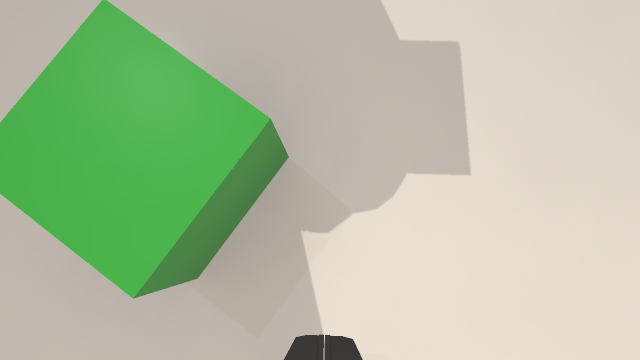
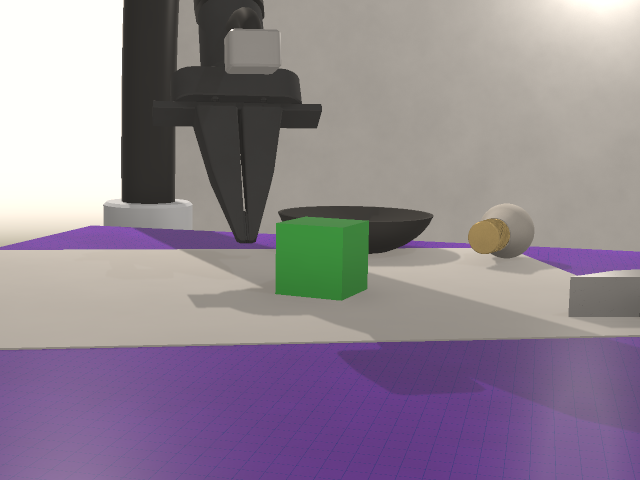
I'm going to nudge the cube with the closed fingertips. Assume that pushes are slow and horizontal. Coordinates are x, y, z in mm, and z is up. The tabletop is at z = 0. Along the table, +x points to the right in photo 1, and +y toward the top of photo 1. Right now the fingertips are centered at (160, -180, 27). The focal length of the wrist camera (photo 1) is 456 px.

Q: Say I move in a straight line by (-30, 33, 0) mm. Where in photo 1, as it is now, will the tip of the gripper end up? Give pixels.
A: (198, 198)

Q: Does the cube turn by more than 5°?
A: No.

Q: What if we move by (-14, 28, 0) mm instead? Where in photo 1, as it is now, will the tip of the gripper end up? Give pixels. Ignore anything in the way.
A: (266, 219)

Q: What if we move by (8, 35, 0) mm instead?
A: (359, 189)
